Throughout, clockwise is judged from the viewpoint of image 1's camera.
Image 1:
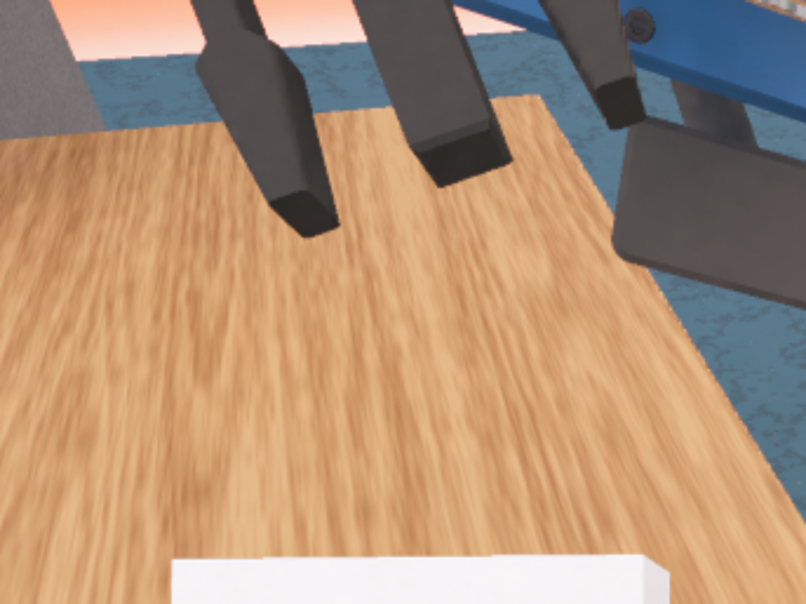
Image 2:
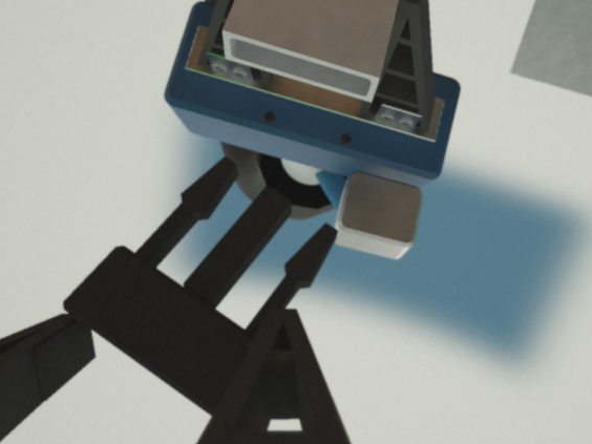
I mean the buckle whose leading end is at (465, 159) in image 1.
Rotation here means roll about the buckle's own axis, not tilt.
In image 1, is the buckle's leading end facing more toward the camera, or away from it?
toward
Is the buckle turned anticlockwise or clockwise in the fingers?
anticlockwise
